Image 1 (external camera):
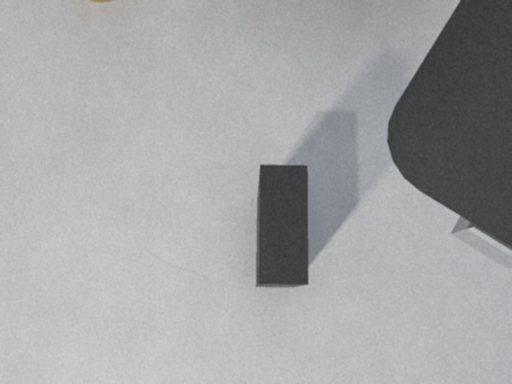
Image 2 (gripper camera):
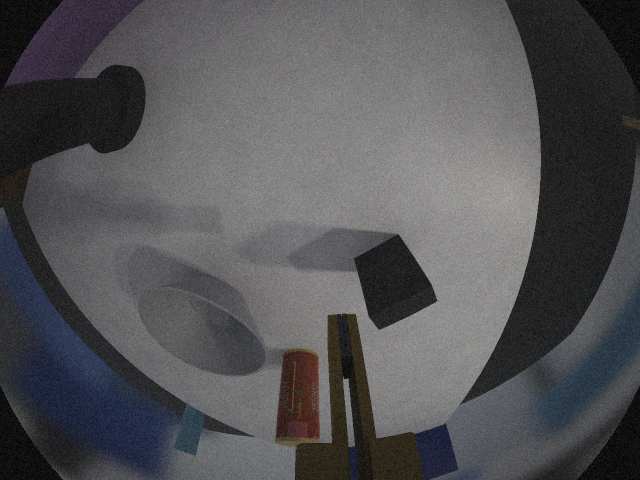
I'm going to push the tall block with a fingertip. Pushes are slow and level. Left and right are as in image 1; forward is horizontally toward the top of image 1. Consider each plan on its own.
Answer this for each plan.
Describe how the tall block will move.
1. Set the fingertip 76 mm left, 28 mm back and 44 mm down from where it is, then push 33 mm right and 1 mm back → It starts to tip over.
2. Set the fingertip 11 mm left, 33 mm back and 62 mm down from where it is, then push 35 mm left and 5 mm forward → It starts to tip over.
